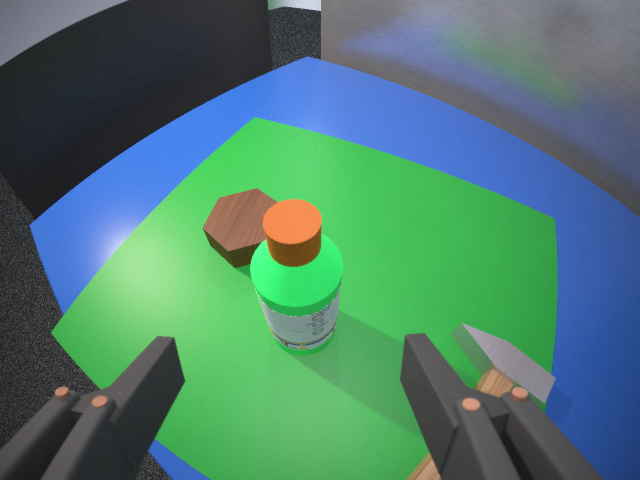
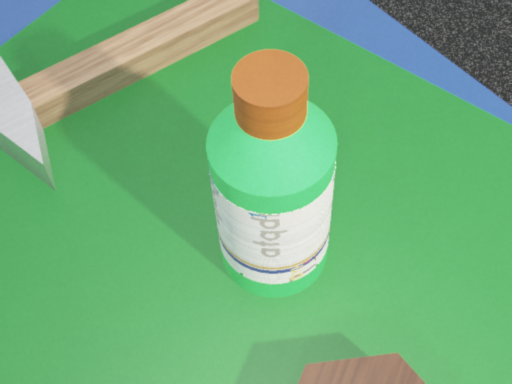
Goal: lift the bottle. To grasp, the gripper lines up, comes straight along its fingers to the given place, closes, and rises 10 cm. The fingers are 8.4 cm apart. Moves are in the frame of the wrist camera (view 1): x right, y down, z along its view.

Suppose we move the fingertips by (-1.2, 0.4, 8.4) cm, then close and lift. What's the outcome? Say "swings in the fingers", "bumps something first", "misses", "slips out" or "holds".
slips out
